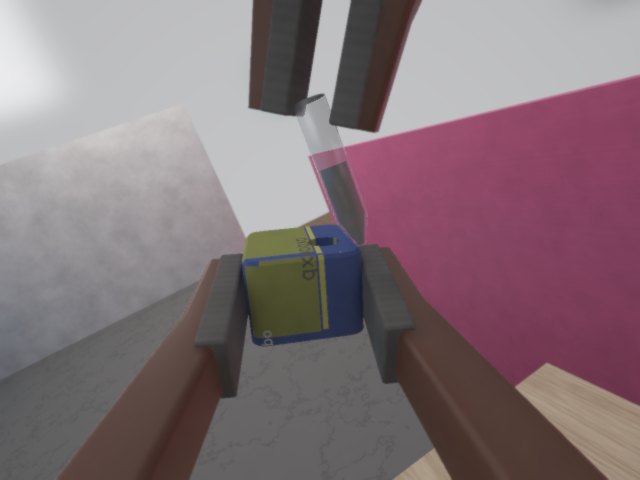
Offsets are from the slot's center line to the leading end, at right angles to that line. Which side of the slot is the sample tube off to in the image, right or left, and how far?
Right, 10.9 mm

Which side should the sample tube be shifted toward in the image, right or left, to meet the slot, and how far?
Left, 10.9 mm

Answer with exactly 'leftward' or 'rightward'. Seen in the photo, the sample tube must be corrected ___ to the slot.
leftward

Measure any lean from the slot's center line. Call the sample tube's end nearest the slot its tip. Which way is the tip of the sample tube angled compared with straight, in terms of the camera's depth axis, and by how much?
Toward the camera, 4°

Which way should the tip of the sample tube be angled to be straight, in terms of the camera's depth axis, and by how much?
Away from the camera, 4°

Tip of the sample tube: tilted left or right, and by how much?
Right by 17°

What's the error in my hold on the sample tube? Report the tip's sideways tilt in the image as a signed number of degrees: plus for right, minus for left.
17°

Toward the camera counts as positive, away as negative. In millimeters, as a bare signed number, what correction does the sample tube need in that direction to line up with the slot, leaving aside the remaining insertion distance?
-8.3
